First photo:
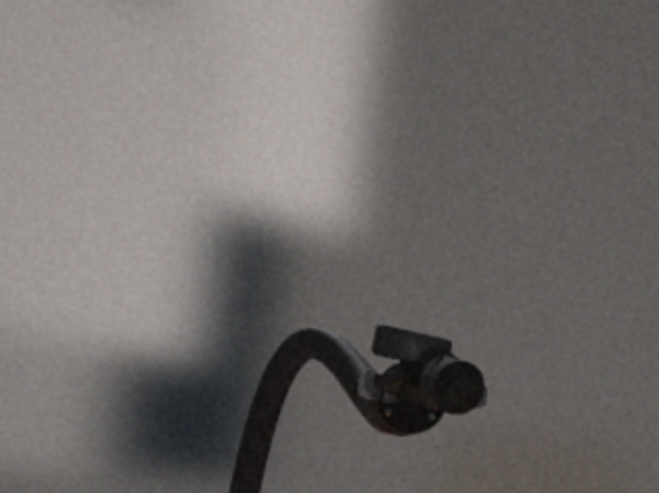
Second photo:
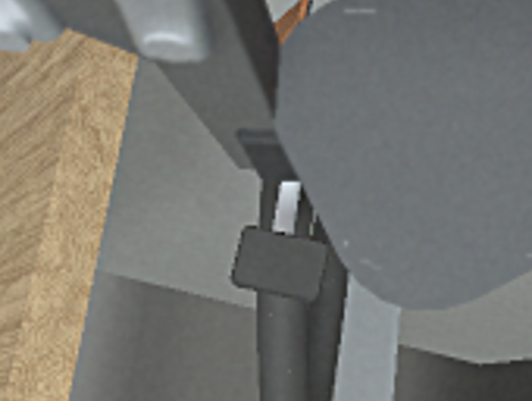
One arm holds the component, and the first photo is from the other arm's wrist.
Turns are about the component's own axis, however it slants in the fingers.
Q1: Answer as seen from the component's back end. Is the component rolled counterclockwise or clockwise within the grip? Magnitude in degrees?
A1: Counterclockwise, 31°
